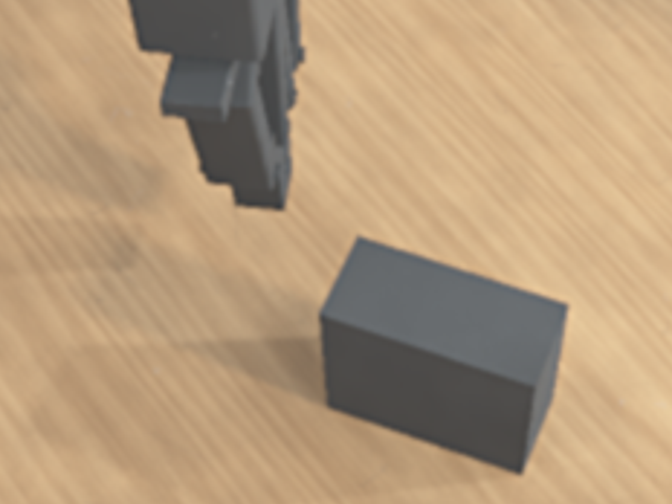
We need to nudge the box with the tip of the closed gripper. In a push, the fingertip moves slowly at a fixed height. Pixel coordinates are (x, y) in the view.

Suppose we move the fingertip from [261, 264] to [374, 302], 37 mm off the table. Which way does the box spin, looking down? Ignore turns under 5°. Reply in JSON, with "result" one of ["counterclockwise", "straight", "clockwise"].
{"result": "straight"}
